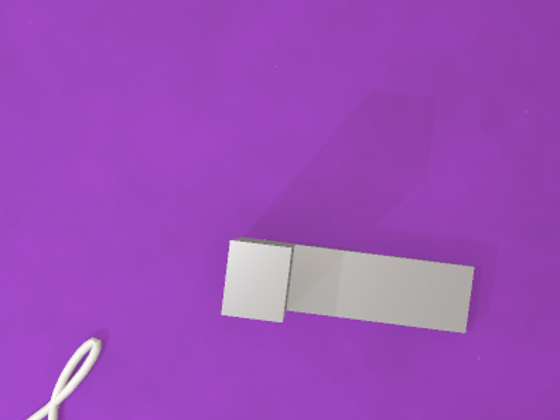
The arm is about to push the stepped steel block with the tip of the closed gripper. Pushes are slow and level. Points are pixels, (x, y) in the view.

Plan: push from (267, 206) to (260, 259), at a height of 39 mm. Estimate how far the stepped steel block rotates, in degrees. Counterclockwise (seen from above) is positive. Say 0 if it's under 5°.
9
